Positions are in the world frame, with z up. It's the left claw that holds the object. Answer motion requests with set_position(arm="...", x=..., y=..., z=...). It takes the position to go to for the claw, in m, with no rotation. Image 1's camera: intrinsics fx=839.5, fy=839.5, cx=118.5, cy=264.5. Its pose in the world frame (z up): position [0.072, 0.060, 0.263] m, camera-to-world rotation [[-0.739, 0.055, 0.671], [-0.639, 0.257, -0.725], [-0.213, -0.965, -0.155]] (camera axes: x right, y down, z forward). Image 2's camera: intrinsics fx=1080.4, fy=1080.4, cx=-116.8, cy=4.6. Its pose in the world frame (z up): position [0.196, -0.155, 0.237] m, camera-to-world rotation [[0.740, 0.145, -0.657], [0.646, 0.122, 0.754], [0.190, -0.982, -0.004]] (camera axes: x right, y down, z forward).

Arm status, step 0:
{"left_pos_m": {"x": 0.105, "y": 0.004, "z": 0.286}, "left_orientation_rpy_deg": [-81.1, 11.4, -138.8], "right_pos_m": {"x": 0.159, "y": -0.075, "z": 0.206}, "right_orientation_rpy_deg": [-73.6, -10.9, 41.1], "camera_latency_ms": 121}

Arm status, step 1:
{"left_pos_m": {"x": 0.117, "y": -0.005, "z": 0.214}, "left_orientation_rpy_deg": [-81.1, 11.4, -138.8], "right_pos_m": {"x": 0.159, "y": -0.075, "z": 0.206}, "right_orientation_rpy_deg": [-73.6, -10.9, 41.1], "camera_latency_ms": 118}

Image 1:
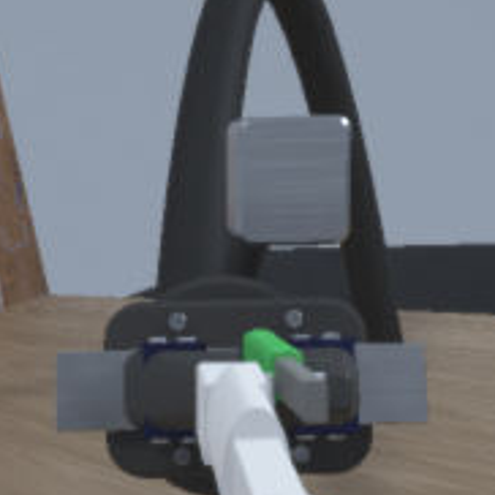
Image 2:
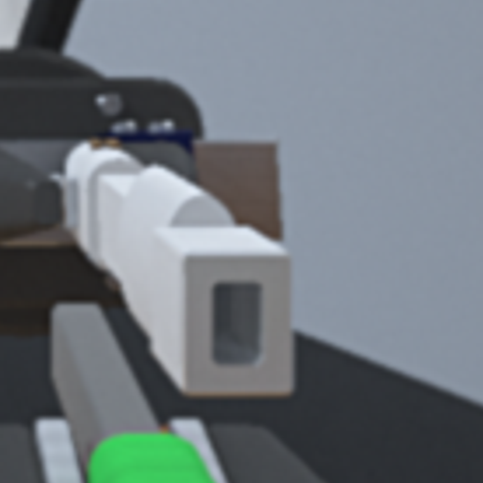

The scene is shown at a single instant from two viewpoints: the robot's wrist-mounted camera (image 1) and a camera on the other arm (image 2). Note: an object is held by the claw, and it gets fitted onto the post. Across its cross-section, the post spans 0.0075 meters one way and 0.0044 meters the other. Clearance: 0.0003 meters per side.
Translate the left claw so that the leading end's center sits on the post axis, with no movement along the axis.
set_position(arm="left", x=0.106, y=-0.015, z=0.210)
